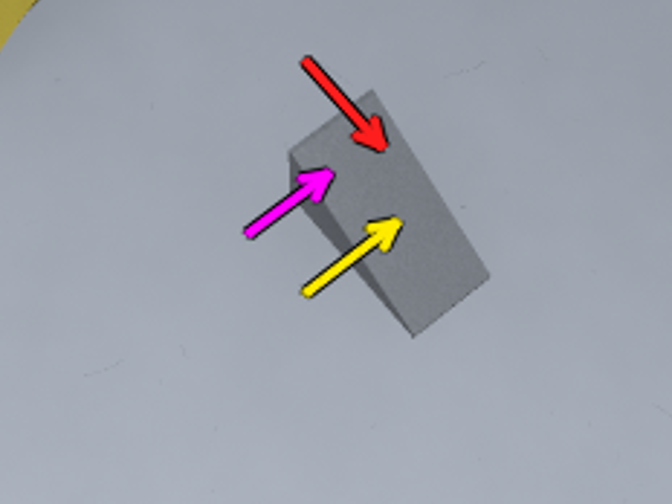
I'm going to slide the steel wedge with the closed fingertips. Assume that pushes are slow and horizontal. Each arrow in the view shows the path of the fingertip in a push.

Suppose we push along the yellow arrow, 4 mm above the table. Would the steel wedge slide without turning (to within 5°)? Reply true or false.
false
